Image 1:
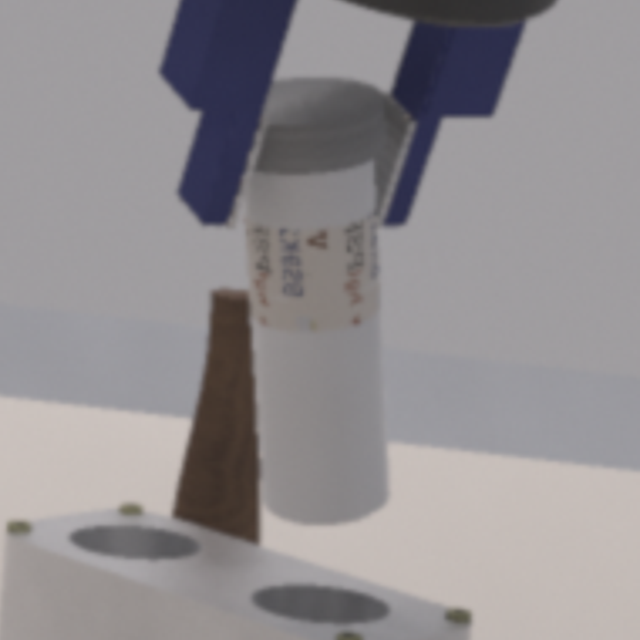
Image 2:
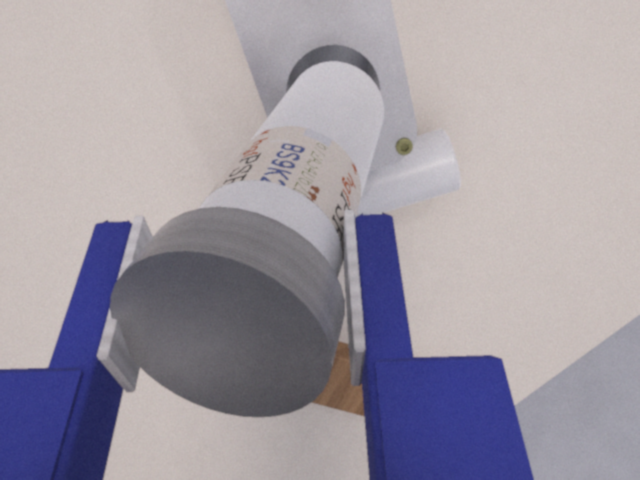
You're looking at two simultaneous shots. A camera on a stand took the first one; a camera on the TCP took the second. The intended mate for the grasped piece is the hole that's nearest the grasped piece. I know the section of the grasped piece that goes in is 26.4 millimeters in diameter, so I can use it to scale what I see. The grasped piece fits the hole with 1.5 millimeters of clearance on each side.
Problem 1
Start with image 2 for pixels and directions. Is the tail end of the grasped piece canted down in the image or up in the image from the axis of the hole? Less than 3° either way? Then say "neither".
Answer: Down
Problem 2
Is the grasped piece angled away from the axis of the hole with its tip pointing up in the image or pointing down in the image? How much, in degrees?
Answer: Up, 5°
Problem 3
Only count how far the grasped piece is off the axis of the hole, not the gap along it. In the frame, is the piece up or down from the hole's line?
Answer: It's up from the line in the frame.
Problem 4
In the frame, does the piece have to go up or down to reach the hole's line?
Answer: It has to go down in the frame.
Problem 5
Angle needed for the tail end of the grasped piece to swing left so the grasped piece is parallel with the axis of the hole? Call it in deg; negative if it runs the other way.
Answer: -13
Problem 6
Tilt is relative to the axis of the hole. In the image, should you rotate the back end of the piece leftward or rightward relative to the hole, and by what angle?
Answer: Rightward, 13°
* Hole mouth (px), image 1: (320, 603)
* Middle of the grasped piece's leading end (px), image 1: (326, 501)
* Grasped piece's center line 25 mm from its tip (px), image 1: (320, 390)
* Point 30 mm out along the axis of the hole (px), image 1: (334, 463)
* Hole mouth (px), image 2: (333, 94)
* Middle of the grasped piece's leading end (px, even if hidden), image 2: (336, 109)
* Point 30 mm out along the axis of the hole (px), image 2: (337, 124)
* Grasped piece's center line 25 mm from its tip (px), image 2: (316, 148)
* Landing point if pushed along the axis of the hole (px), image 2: (333, 89)
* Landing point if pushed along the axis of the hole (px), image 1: (317, 602)
